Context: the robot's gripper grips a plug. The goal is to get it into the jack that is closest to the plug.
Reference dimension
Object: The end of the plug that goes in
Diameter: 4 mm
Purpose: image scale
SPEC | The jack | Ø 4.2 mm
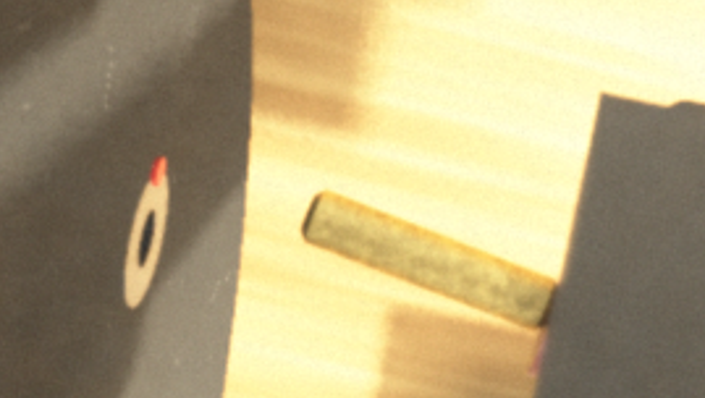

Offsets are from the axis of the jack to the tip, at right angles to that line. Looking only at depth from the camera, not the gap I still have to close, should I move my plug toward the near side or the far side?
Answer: Toward the far side.
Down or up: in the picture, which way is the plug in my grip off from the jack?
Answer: up
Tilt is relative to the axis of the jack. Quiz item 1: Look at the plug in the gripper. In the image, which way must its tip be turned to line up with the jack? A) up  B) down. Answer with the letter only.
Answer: B
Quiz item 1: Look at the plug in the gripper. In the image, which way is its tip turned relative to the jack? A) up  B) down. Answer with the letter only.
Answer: A
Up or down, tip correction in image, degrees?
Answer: Down 10°
